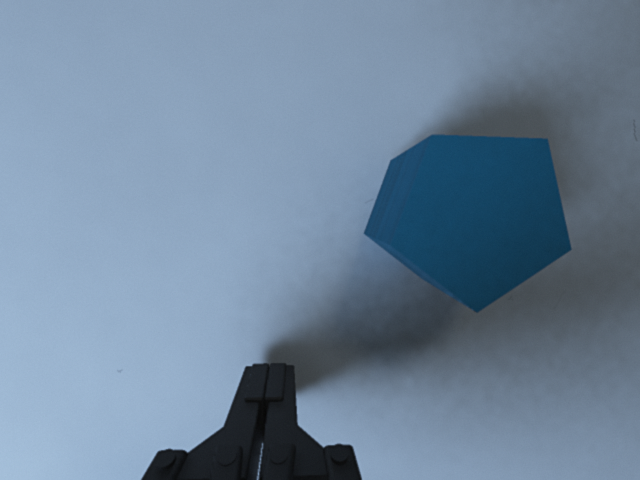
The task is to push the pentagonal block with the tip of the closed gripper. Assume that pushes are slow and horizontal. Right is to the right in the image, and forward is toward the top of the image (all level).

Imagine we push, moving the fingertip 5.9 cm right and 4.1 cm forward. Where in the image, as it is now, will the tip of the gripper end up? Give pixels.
(438, 271)

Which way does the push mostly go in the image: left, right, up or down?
right

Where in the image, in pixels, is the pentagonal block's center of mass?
(449, 216)

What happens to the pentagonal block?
It slides, and turns counterclockwise by about 30° (seen from above).
